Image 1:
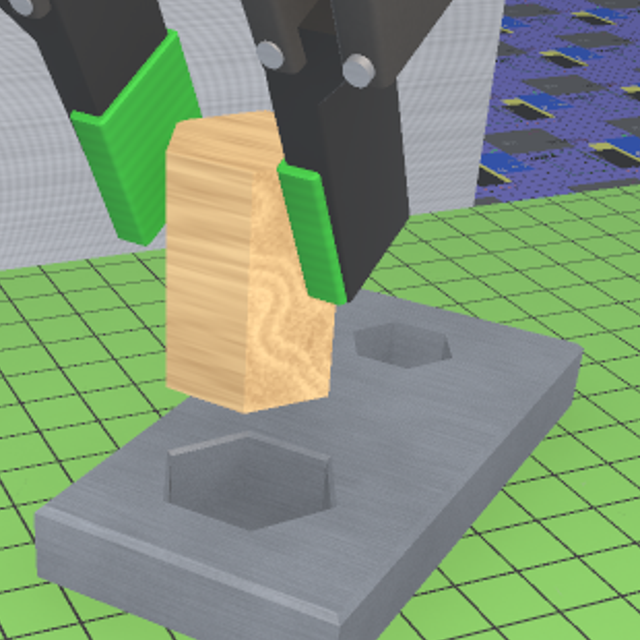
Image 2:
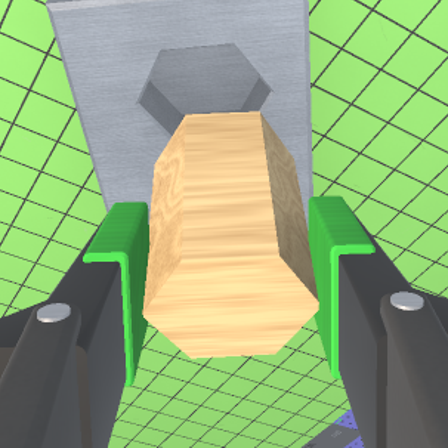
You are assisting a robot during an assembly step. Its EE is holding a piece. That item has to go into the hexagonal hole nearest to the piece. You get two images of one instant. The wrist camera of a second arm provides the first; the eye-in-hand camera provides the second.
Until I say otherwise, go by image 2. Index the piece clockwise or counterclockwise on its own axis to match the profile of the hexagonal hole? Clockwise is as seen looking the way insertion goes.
counterclockwise
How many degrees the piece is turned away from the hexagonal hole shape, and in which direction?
4° clockwise
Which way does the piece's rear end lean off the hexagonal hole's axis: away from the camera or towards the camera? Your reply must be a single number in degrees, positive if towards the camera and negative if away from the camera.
0
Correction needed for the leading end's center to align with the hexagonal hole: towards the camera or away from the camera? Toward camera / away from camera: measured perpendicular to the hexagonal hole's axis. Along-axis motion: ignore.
towards
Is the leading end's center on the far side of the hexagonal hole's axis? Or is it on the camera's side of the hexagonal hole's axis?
far side
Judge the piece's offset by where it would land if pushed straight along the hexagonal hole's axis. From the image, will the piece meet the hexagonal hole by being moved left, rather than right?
Yes
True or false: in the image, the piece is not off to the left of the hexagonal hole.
True
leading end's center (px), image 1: (250, 370)
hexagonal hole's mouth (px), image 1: (249, 478)
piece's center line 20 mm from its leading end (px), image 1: (253, 279)
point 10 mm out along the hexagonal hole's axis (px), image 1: (252, 436)
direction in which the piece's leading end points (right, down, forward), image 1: [-0.01, 0.81, 0.59]
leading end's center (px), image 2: (224, 161)
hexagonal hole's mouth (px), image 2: (204, 98)
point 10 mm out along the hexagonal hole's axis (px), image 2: (204, 119)
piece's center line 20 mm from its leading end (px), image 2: (227, 214)
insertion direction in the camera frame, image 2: [-0.03, -0.57, 0.82]
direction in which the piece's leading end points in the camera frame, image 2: [-0.05, -0.57, 0.82]
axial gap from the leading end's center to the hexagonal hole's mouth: 21 mm
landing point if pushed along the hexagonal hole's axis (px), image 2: (223, 115)
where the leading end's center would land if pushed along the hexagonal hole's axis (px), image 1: (245, 458)
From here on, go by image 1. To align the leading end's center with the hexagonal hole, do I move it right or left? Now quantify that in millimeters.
1 mm right
